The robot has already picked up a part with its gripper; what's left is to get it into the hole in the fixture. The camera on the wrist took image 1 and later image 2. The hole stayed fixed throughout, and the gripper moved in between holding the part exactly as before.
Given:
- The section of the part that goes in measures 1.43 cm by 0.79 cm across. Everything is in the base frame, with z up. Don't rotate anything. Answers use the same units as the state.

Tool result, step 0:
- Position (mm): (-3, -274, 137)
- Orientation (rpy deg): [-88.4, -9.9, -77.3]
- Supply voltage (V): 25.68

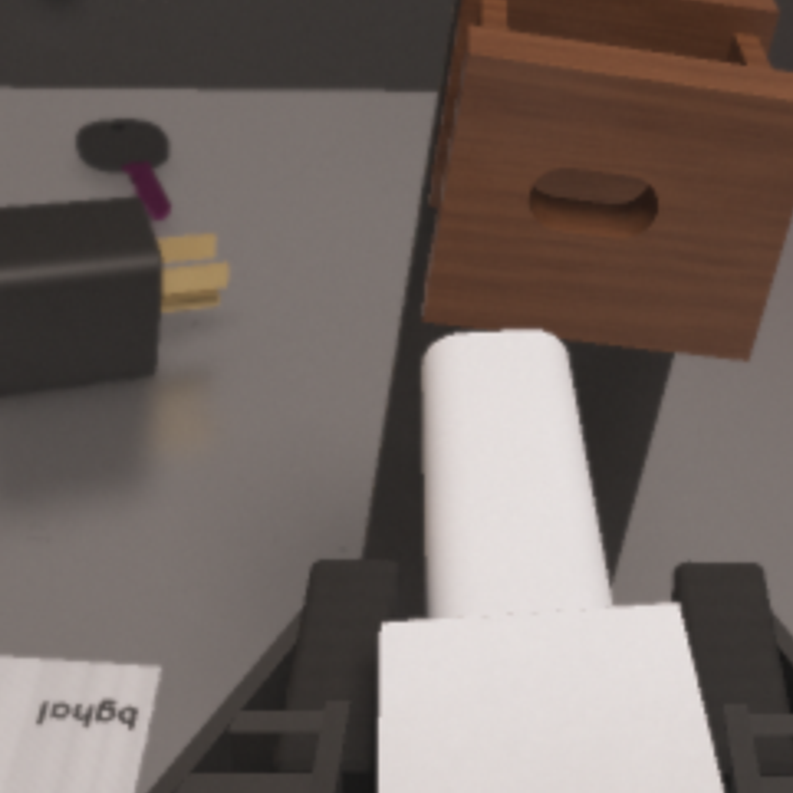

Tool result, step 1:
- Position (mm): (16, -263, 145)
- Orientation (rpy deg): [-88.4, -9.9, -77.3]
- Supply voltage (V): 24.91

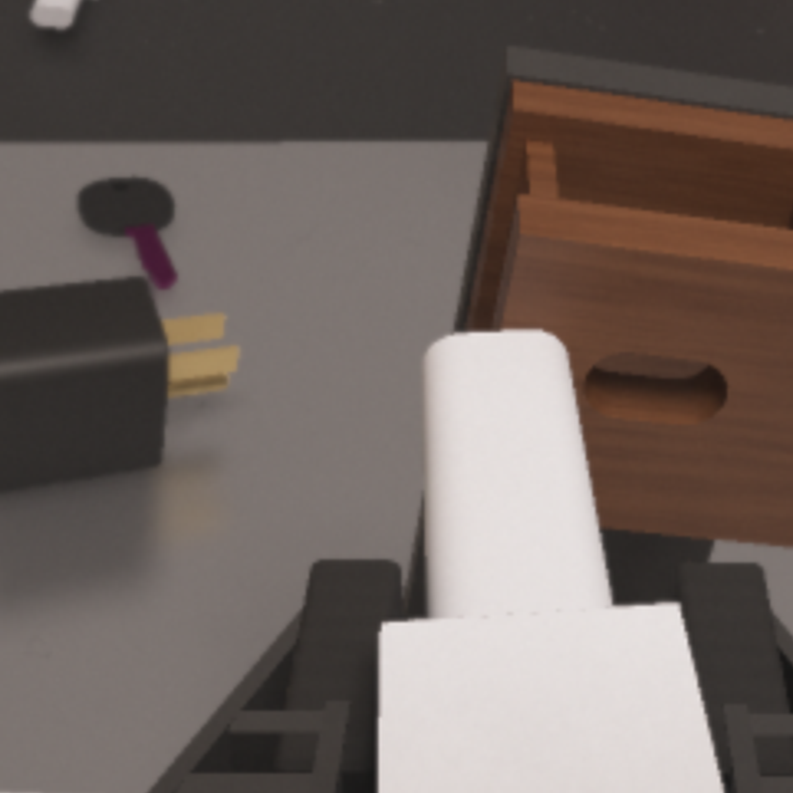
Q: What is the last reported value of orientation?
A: [-88.4, -9.9, -77.3]
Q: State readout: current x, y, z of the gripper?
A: (16, -263, 145)
